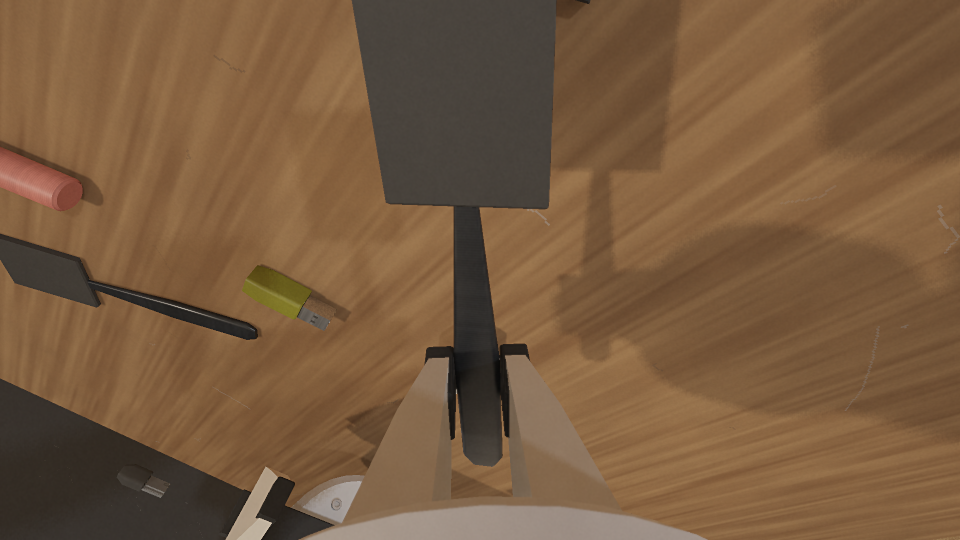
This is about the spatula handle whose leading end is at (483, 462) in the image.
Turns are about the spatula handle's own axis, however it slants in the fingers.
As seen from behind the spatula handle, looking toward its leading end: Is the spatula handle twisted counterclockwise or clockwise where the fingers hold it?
Clockwise
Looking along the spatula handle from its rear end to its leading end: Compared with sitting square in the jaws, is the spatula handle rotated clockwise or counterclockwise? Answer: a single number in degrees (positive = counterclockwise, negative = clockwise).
-12
